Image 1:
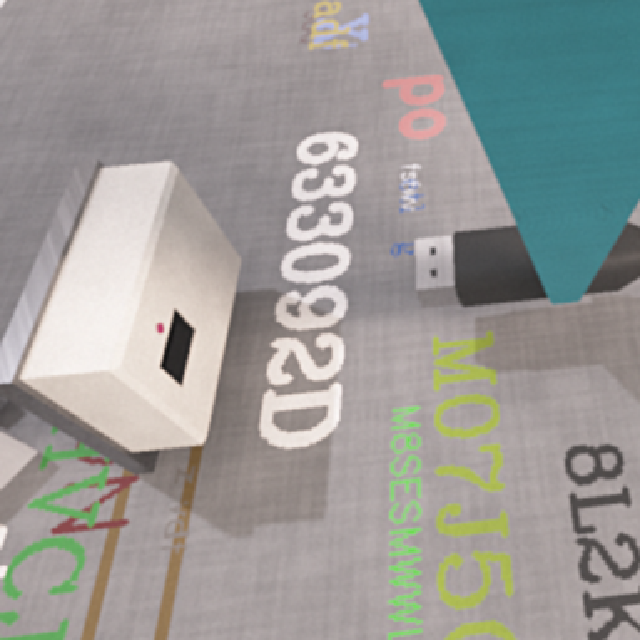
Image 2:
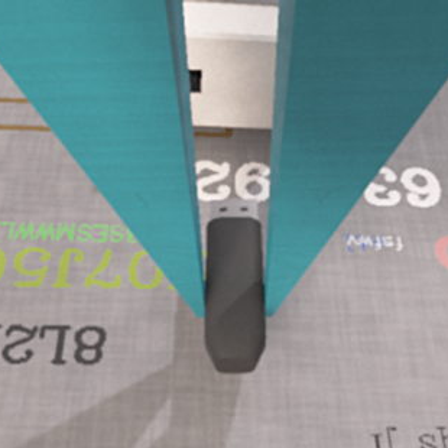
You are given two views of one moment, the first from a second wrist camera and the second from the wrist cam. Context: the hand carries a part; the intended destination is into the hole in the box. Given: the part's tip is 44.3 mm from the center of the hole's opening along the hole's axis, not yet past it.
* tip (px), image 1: [418, 273]
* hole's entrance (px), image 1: [178, 347]
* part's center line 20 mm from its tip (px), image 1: [512, 264]
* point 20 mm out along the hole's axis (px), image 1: [284, 336]
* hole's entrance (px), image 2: [180, 80]
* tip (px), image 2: [233, 208]
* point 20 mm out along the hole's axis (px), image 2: [177, 126]
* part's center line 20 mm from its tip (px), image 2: [234, 267]
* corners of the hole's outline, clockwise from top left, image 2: [158, 67], [202, 69], [201, 93], [159, 91]
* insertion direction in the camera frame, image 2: [0.00, -0.88, 0.48]
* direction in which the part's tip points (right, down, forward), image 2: [0.00, -0.88, 0.48]
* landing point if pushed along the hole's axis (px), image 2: [232, 99]
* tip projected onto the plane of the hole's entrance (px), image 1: [208, 295]
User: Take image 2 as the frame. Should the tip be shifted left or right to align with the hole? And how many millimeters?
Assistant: left, 16.1 mm
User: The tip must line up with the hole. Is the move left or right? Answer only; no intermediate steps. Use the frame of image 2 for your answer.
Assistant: left
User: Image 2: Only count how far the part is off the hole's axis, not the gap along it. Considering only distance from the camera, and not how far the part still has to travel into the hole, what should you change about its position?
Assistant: Move it closer to the camera
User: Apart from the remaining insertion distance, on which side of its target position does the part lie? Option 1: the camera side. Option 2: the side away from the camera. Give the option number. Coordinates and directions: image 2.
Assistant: 2
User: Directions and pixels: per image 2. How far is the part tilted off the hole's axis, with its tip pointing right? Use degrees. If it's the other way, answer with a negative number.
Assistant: 0
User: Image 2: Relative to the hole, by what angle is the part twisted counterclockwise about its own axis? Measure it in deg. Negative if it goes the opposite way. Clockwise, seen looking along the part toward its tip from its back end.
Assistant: 5
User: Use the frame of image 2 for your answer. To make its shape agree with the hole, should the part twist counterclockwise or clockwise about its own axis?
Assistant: clockwise
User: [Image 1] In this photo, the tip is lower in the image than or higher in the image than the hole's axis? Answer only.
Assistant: higher
